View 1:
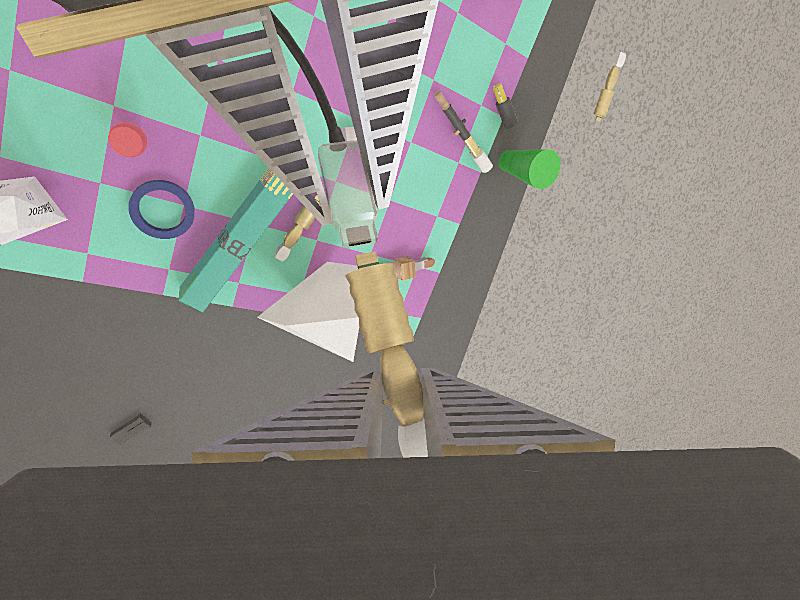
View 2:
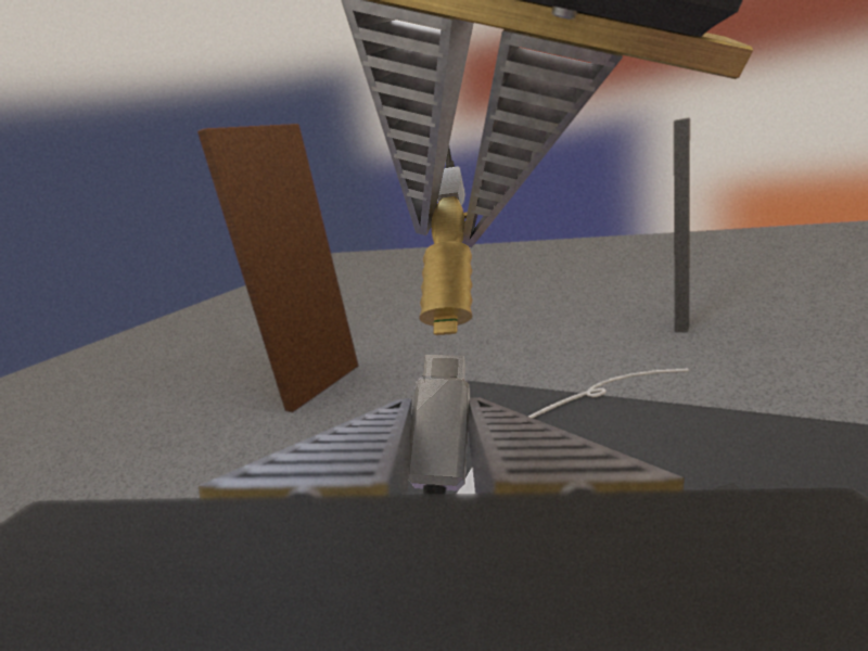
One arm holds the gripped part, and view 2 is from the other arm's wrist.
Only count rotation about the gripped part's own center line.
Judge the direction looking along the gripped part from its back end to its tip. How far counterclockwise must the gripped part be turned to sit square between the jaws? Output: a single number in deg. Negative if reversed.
15

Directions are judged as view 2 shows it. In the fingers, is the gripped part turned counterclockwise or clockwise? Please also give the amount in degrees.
15° counterclockwise
